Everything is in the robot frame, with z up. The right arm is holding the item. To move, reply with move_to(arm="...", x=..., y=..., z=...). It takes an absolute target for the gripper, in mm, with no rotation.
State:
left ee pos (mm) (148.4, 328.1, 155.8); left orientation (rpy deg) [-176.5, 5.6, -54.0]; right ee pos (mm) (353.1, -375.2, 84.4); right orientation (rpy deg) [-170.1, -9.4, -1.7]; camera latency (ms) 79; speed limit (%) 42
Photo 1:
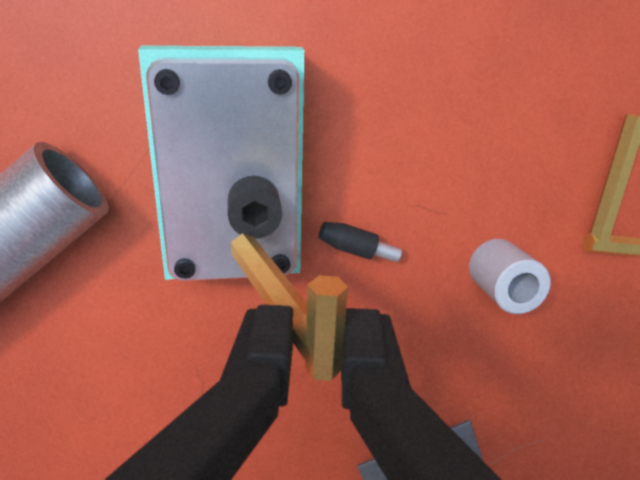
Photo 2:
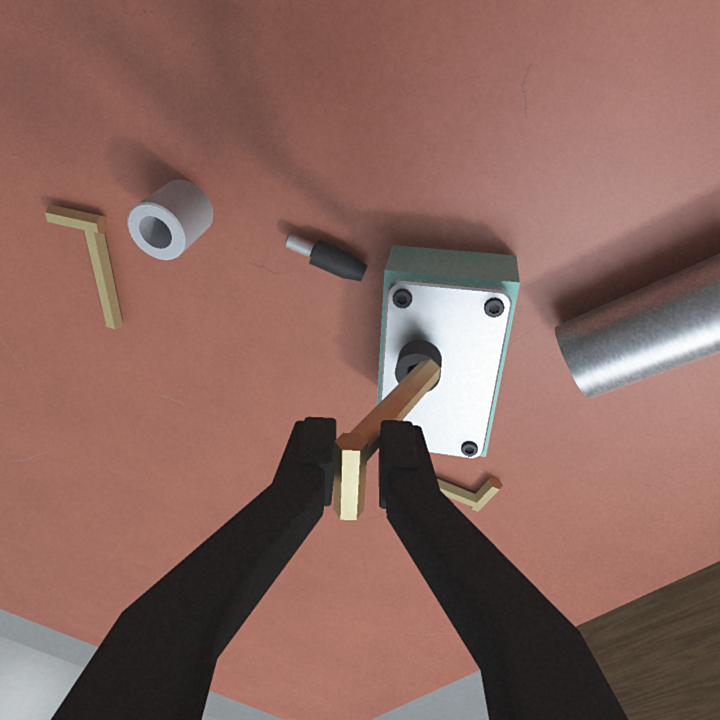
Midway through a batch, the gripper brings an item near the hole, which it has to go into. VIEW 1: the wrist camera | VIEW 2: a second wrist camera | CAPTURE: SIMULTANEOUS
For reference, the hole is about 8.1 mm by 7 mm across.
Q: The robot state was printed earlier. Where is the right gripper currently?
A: (353.1, -375.2, 84.4)
